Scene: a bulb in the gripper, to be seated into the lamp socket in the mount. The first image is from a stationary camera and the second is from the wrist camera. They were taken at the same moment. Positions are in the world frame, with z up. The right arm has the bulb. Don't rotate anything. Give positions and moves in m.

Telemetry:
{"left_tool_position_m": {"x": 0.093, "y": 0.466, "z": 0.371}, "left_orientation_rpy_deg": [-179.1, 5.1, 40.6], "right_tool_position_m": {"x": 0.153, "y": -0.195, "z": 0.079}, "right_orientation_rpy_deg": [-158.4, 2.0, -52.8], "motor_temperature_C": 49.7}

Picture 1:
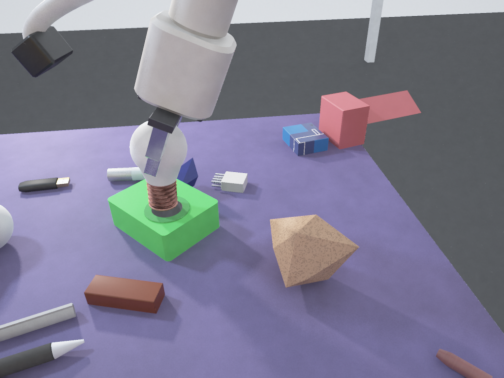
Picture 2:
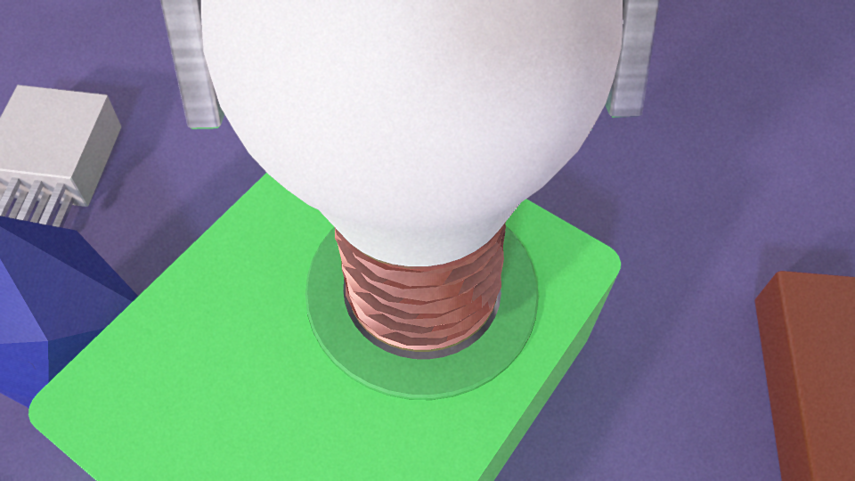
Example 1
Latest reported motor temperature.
49.7 C
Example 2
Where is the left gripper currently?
{"x": 0.093, "y": 0.466, "z": 0.371}
